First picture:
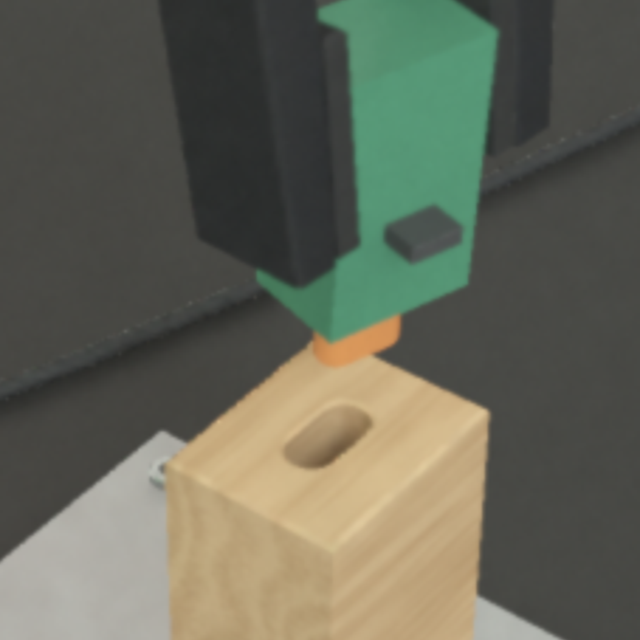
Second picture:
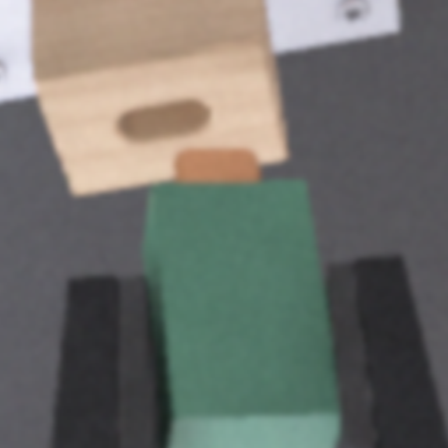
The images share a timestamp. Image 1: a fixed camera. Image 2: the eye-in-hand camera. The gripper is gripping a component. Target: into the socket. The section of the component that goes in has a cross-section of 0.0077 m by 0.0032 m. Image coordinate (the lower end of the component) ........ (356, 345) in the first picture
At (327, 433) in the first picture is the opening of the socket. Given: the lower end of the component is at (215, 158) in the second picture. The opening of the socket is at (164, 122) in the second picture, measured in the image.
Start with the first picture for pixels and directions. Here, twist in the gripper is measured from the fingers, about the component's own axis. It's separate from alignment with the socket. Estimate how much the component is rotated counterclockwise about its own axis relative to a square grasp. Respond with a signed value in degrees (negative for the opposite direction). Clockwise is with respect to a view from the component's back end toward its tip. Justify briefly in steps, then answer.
Across its tip, its midline runs from (317, 362) to (394, 328)
Square in the fingers, that would run from (322, 366) to (388, 324)
So it's rolled about 9° clockwise
=> -9

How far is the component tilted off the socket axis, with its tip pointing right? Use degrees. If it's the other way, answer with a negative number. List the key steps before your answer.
Tip at (356, 345)
20 mm back along its center line: (373, 138)
If it were straight, that would be at (361, 136)
The difference has a component of 11.9 px right
At about 13.7 px/mm, that's 11.9 / 13.7 = 0.9 mm
Its back end leans asin(0.9 / 20) = 3° that way, so its tip points left
=> -3

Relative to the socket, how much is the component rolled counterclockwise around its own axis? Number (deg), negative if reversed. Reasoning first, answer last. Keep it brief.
Across its tip, its midline runs from (317, 362) to (394, 328)
Matched to the socket, that would run from (327, 368) to (384, 322)
So it's rolled about 16° clockwise
=> -16

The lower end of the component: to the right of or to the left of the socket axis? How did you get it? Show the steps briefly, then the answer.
Tip at (356, 345), socket at (327, 433)
Gap along the axis ≈ 6.0 mm
Pushed straight in, it lands at (354, 402)
Its miss has a component of 26.0 px right
Scale that way ≈ 12.68 px/mm
Offset = 26.0 / 12.68 = 2.1 mm
=> right

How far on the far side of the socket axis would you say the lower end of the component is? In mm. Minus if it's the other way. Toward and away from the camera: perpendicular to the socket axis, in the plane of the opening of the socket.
3.9

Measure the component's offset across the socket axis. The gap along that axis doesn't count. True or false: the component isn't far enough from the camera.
False
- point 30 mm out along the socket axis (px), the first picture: (333, 120)
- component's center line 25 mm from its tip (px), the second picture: (246, 397)
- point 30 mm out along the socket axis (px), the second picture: (186, 394)
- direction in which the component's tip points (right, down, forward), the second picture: [-0.11, -0.80, 0.59]
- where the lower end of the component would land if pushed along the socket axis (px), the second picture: (210, 110)
